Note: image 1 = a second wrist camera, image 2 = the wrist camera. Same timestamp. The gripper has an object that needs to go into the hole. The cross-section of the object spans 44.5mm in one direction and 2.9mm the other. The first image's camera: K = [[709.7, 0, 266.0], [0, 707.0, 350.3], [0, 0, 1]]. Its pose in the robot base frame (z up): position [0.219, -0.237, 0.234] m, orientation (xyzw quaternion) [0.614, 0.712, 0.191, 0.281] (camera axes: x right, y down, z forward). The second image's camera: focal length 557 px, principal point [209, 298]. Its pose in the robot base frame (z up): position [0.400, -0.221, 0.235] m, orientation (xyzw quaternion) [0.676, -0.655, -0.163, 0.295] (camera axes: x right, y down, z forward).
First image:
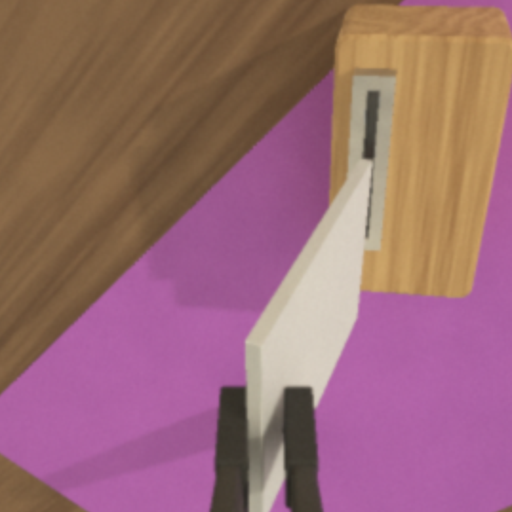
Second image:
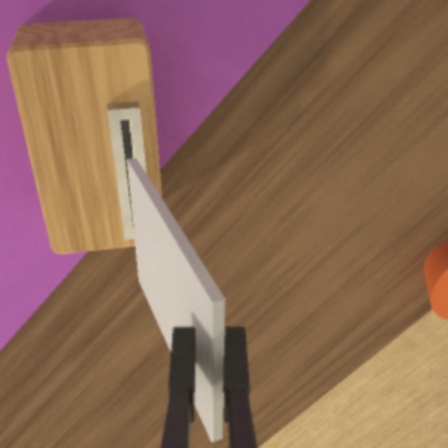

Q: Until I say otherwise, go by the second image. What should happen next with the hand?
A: Tilt the object's rear end 11 deg left, pivoting on its leading end. Move the object 2.7 mm away from the camera. Then slide it straight in.
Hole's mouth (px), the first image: [367, 169]
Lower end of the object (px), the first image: [358, 243]
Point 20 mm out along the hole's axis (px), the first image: [363, 201]
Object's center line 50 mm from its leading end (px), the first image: [295, 364]
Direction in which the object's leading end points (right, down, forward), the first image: [0.34, -0.59, 0.73]
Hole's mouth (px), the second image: [131, 178]
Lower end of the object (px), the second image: [137, 223]
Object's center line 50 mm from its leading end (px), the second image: [186, 317]
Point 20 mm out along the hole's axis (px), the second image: [135, 204]
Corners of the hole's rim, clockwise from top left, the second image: [120, 120], [129, 119], [141, 229], [133, 230]
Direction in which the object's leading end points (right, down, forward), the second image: [-0.34, -0.58, 0.74]
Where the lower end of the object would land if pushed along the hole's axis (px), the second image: [130, 172]
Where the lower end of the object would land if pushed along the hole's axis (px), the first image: [367, 178]

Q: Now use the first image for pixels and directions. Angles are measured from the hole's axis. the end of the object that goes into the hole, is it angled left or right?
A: right
